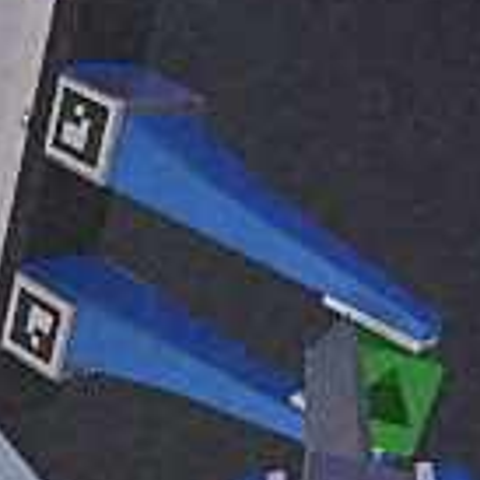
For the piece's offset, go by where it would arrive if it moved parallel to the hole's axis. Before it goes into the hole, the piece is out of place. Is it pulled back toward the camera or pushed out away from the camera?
Pulled back

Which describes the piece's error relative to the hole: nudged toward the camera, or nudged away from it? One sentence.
It's nudged toward the camera.

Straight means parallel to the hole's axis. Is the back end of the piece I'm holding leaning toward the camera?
Yes.

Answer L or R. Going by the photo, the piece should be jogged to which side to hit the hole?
R

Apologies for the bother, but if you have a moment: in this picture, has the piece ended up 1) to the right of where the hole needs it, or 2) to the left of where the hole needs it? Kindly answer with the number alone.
2

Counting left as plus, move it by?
-5.5 mm

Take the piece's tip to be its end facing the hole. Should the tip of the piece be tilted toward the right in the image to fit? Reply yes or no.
no
